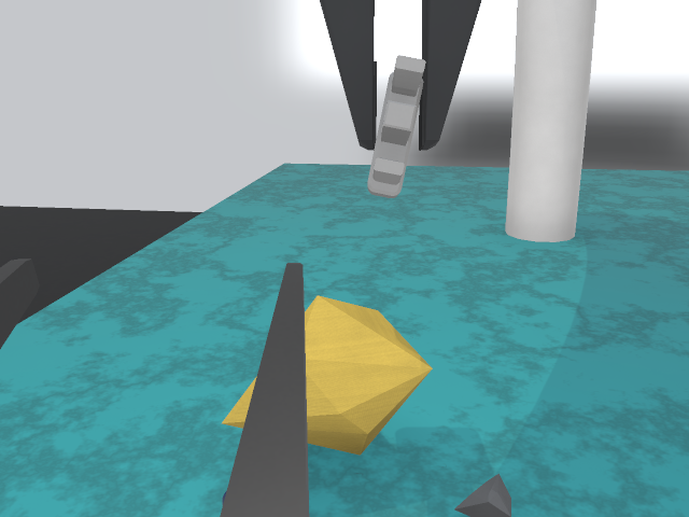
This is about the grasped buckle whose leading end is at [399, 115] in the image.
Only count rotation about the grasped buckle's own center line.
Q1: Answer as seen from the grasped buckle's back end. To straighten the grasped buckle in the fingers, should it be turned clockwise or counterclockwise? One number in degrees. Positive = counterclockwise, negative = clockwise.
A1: -11

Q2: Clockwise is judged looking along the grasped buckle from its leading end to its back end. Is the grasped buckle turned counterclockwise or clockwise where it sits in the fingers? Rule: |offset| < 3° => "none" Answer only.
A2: clockwise
